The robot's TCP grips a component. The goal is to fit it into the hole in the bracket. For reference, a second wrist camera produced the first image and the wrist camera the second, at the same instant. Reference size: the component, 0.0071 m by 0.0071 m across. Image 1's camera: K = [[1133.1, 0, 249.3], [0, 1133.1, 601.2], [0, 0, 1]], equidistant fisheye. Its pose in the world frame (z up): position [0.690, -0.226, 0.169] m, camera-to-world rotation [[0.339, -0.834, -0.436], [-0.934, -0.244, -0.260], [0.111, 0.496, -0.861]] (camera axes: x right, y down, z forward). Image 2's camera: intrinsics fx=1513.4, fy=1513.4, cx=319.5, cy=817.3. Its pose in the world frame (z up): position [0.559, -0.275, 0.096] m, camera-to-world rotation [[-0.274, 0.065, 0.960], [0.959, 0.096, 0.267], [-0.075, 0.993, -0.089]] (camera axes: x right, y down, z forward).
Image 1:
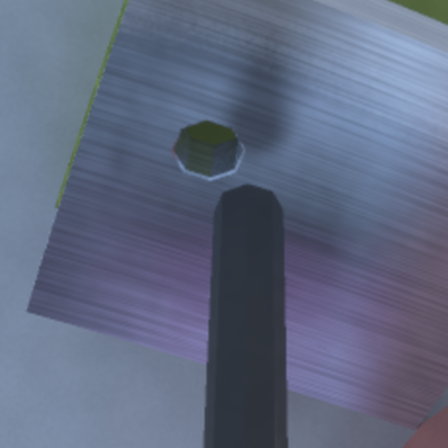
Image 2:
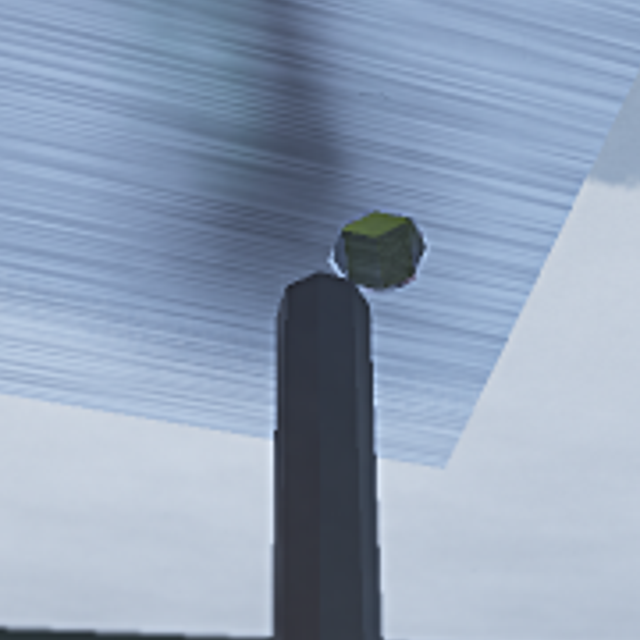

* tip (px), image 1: [248, 210]
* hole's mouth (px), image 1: [208, 150]
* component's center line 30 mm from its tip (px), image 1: [245, 413]
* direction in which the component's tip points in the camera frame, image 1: [0.01, -0.85, 0.52]
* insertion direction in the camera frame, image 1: [0.06, -0.83, 0.56]
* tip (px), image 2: [323, 311]
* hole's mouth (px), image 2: [379, 254]
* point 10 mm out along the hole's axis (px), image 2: [389, 334]
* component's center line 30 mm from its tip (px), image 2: [326, 587]
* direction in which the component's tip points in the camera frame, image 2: [-0.01, -0.83, 0.56]
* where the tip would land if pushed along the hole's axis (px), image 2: [316, 240]
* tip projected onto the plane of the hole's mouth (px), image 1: [253, 166]
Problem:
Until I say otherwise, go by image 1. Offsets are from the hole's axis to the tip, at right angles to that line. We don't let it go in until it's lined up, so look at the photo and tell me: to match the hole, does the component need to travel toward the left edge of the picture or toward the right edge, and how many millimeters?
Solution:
Toward the left edge, 5 mm
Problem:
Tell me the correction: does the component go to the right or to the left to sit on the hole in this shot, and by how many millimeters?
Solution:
To the left, 5 millimeters
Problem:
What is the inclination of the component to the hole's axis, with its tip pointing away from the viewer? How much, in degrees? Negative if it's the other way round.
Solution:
-2
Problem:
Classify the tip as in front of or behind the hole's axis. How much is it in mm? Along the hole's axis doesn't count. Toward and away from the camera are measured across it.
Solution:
behind, 1 mm
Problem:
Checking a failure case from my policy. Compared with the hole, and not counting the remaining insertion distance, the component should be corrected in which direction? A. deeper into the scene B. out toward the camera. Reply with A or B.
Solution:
B
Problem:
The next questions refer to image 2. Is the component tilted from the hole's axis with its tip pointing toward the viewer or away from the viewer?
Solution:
away
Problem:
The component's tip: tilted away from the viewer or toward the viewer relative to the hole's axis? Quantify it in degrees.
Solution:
away, 3 deg
